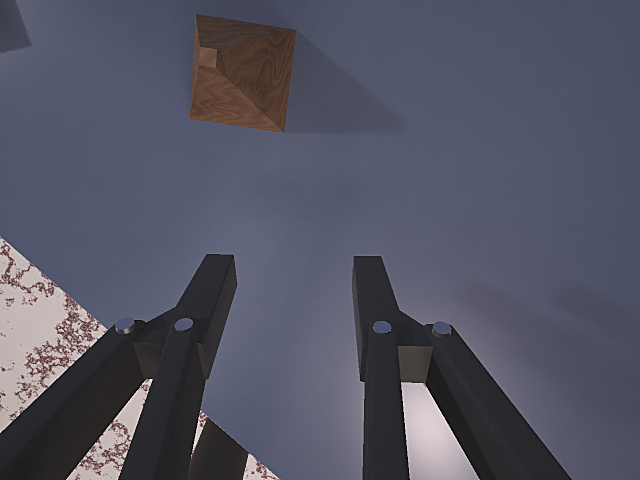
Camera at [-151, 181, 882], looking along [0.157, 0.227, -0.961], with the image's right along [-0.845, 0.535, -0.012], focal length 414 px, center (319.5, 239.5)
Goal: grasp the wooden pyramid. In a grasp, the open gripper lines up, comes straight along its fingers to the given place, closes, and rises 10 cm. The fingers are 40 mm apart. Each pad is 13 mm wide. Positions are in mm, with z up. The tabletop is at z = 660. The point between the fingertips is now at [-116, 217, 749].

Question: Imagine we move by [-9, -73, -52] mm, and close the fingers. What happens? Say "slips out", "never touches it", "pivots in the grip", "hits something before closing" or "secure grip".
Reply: secure grip

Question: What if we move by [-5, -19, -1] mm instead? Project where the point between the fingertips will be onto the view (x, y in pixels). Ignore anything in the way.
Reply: [275, 217]

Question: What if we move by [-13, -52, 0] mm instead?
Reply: [237, 117]
